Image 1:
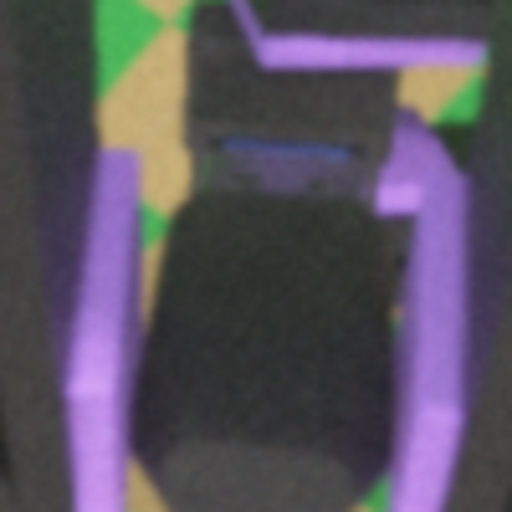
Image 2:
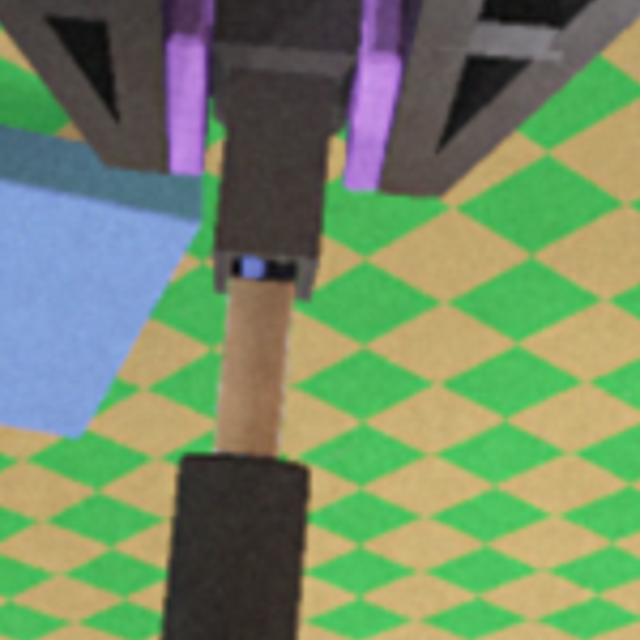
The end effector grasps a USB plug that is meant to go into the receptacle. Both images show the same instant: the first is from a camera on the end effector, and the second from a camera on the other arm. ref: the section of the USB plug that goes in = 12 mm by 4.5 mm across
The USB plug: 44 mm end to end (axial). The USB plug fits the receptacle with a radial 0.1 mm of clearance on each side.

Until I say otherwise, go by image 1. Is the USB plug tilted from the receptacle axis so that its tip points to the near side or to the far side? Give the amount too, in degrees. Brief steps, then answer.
Tip at x=284, y=177
30 mm back along its center line: x=266, y=374
If it were straight, that would be at x=269, y=374
The difference has a component of 0.1 px to the far side
At about 13.59 px/mm, that's 0.1 / 13.59 = 0.0 mm
Its back end leans asin(0.0 / 30) = 0° that way
Final answer: 0°
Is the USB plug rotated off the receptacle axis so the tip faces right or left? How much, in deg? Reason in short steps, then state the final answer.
Tip at x=284, y=177
30 mm back along its center line: x=266, y=374
If it were straight, that would be at x=269, y=374
The difference has a component of 2.5 px left
At about 15.63 px/mm, that's 2.5 / 15.63 = 0.2 mm
Its back end leans asin(0.2 / 30) = 0° that way
Final answer: 0°
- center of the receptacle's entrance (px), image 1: x=284, y=172
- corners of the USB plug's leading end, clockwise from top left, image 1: x=207, y=144, x=365, y=156, x=360, y=210, x=204, y=199
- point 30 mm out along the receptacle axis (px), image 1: x=269, y=366
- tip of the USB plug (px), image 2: x=261, y=294
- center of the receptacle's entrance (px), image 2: x=264, y=277
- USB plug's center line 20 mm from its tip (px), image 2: x=234, y=583
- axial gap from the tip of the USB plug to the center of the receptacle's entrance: 1.2 mm
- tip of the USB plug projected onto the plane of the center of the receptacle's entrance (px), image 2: x=262, y=277
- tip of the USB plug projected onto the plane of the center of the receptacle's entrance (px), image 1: x=284, y=171
